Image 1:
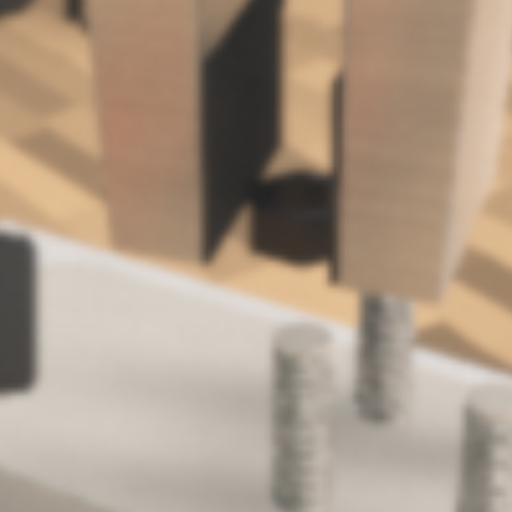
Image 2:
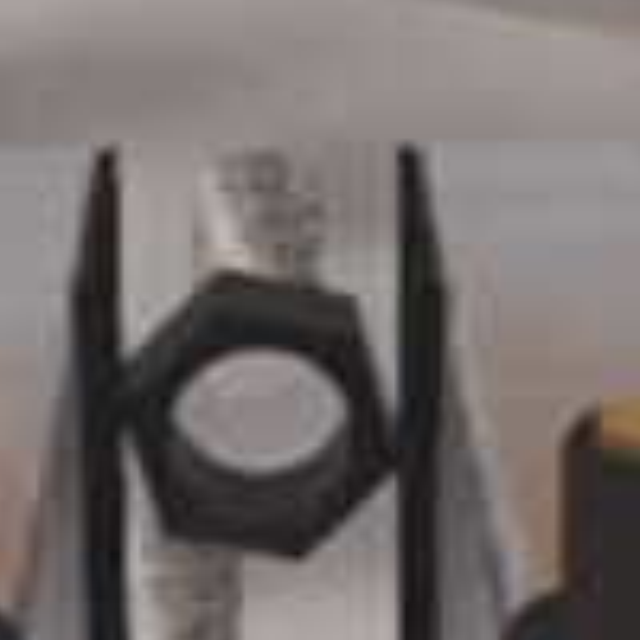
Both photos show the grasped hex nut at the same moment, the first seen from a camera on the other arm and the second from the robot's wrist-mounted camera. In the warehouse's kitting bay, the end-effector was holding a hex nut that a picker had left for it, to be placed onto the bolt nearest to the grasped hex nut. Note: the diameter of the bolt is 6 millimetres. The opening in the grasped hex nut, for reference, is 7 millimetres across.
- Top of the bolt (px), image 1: (303,336)
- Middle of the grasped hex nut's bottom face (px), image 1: (300,243)
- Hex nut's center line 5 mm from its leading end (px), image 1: (302,195)
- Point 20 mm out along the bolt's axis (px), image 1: (307,153)
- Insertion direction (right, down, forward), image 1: [0.10, 0.87, 0.49]
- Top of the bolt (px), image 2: (257,334)
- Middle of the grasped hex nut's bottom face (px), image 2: (259,388)
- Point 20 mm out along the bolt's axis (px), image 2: (259,498)
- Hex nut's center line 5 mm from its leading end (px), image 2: (260,436)
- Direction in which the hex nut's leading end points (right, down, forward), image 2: [-0.04, -0.35, 0.93]
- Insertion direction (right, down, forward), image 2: [-0.04, -0.31, 0.95]
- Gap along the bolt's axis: 1.1 cm
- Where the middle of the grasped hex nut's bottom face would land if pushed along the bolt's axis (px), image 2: (258,304)
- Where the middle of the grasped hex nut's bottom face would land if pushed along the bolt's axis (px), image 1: (298,343)

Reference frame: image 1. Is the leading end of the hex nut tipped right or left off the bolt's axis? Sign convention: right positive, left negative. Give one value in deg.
-1

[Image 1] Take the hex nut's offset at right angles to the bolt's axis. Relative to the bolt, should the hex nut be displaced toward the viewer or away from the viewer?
Away from the viewer

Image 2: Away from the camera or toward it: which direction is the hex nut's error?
Toward the camera.

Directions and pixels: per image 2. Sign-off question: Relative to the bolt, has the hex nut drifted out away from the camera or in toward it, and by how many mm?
In toward the camera, 1 mm
